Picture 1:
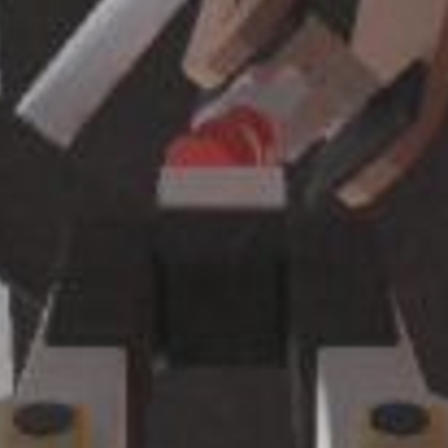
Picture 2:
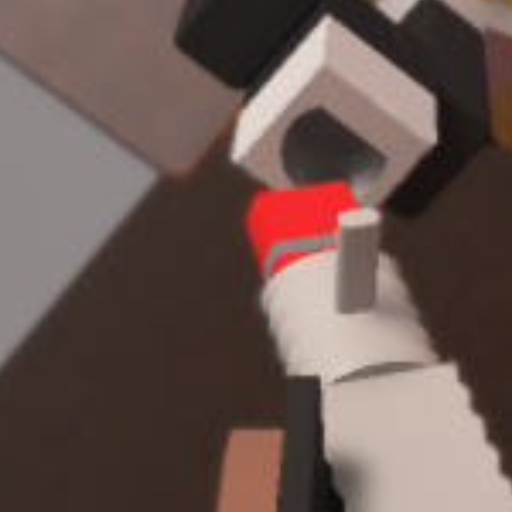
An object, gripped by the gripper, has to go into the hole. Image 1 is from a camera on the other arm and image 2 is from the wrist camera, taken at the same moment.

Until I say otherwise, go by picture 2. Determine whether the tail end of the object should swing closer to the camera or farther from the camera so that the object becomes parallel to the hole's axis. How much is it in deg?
12° closer
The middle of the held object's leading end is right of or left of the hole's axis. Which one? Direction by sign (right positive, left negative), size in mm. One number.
-2
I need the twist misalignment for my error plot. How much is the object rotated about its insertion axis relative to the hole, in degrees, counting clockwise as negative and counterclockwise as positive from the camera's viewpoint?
39°
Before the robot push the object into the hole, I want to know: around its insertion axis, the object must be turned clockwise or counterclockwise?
Clockwise
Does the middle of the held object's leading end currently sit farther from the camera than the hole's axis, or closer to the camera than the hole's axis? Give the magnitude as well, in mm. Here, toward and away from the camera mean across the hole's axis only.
1 mm closer
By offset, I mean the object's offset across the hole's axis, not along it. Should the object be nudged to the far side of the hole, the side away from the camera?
Yes
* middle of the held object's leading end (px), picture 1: (199, 173)
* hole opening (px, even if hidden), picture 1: (221, 223)
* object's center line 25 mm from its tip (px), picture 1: (273, 112)
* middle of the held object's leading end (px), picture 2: (299, 211)
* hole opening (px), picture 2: (333, 153)
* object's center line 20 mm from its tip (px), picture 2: (366, 375)
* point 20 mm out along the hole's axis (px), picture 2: (325, 256)
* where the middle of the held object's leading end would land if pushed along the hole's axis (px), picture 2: (307, 140)
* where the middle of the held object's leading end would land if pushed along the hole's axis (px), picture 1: (198, 219)
